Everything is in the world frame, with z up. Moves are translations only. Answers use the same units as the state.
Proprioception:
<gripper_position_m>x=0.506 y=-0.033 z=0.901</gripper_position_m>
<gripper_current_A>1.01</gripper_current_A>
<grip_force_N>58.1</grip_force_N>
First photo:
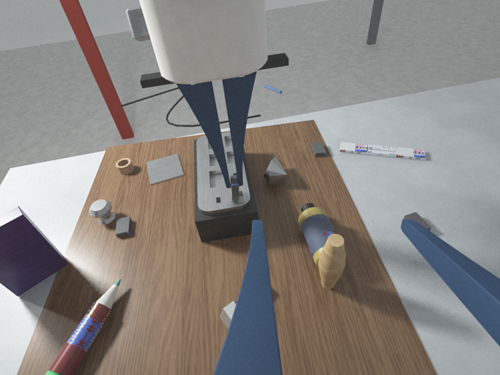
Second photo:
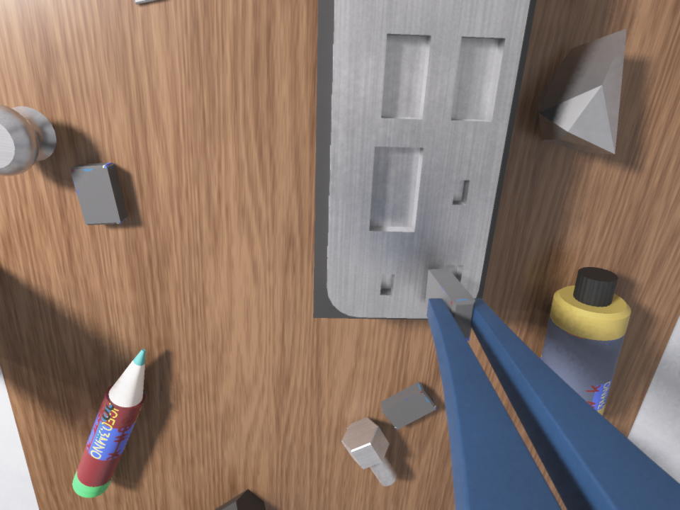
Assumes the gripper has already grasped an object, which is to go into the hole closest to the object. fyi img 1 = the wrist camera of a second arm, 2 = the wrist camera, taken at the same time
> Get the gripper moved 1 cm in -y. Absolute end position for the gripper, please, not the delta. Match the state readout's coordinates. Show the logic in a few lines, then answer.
Now at x=0.506 y=-0.033 z=0.901
Move by x=0.000 y=-0.010 z=0.000
x: 0.506 + 0.000 = 0.506
y: -0.033 - 0.010 = -0.043
z: 0.901 + 0.000 = 0.901
Final answer: x=0.506 y=-0.043 z=0.901
